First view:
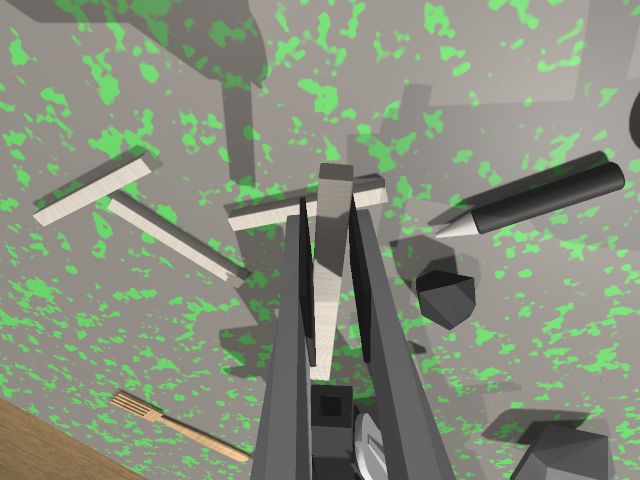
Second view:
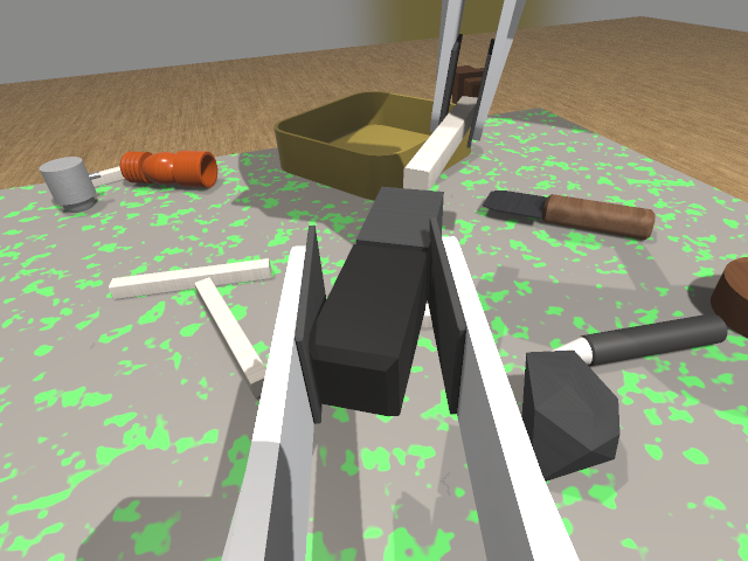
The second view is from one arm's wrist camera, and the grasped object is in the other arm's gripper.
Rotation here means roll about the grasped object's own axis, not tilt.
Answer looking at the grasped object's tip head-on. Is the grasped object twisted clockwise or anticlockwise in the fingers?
Anticlockwise
